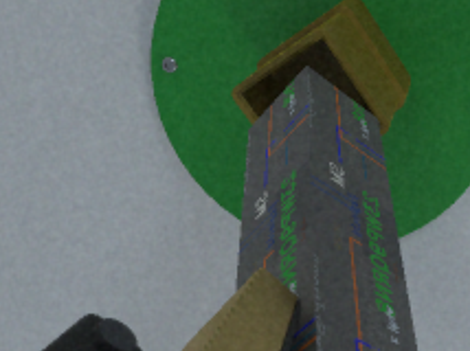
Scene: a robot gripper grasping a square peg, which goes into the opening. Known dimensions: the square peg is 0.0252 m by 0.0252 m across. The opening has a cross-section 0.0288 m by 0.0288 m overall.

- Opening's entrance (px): [310, 110]
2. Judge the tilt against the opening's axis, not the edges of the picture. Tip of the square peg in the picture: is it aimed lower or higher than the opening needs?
higher
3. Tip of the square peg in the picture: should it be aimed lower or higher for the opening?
lower
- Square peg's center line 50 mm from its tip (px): [318, 241]
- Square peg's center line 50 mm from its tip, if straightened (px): [268, 185]
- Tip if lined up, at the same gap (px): [306, 115]
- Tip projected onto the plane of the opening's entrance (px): [317, 117]
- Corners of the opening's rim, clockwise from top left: [240, 94], [321, 38], [380, 126], [299, 176]
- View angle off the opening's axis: 19°
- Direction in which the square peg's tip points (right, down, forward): [-0.11, -0.66, 0.74]
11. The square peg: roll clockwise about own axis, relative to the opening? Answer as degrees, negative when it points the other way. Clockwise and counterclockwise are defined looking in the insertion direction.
-13
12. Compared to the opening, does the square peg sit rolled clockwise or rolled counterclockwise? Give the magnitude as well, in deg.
Counterclockwise, 13°
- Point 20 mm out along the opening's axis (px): [294, 130]
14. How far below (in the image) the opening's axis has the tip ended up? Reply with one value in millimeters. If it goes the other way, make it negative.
2.1
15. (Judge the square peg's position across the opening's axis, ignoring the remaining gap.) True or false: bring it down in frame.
False
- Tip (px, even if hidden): [313, 122]
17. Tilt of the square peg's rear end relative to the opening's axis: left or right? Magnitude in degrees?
Right, 11°
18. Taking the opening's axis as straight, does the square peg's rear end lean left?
No
